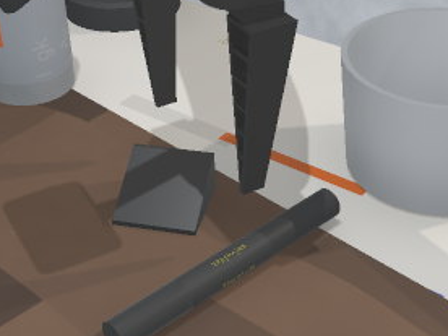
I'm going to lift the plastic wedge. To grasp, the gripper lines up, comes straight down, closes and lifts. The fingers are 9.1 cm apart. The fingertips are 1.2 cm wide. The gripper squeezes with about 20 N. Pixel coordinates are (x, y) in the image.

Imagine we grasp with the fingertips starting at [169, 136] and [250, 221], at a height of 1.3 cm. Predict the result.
It slips out as the fingers close.
